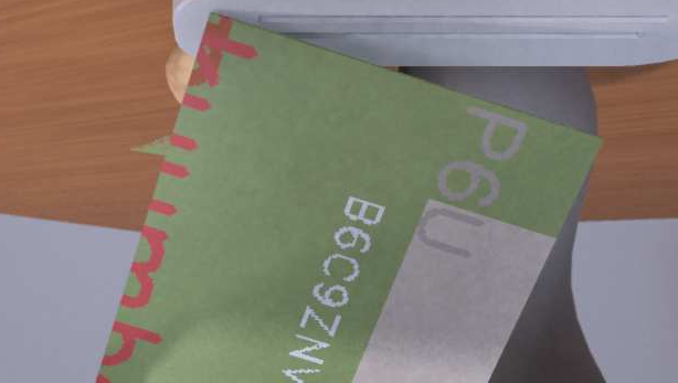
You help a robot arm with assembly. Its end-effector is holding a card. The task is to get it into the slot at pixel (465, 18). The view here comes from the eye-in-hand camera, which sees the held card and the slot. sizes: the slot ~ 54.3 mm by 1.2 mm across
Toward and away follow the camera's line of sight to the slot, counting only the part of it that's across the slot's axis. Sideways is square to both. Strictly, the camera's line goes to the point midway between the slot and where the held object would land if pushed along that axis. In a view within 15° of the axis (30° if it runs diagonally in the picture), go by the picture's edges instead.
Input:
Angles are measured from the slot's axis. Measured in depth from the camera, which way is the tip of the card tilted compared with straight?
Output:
Toward the camera
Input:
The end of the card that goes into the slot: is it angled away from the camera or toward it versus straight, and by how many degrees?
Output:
Toward the camera, 20°
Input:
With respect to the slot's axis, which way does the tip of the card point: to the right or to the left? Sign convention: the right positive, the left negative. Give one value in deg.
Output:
27
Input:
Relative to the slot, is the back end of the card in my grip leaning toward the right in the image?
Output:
No
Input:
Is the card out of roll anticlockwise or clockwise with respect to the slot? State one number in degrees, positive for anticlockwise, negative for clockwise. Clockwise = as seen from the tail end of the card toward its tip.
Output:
-2
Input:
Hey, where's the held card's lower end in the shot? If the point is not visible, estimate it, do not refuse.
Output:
(408, 74)
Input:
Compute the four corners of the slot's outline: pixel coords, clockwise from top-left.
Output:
(270, 16), (665, 16), (658, 20), (269, 20)
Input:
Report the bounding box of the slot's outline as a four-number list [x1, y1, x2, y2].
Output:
[269, 16, 665, 20]
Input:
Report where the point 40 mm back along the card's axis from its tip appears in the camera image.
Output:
(305, 336)
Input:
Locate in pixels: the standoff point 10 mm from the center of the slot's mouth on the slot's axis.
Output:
(474, 90)
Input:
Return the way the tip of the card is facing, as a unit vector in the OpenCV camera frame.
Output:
[0.30, -0.93, -0.21]
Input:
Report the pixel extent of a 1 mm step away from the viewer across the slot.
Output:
2.9
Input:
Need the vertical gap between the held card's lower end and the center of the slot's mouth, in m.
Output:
0.0079 m
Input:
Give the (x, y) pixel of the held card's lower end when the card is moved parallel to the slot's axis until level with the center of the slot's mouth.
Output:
(402, 19)
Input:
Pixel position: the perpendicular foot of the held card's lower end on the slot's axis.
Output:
(472, 74)
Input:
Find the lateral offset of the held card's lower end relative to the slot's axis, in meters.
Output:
0.0083 m
